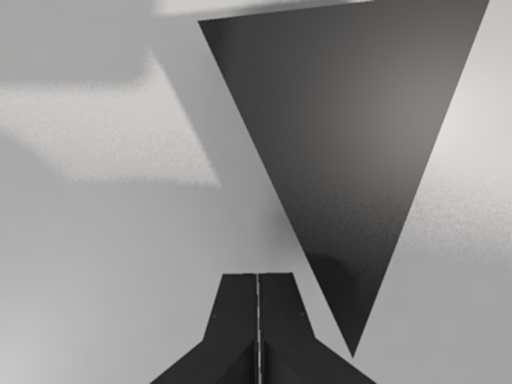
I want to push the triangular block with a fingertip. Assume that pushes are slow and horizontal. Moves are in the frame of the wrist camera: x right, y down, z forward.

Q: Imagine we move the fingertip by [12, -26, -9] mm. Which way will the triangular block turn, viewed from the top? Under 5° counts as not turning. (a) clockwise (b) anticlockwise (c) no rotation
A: b

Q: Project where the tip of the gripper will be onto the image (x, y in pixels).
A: [308, 203]

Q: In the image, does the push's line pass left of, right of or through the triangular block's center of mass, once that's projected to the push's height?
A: Right of it
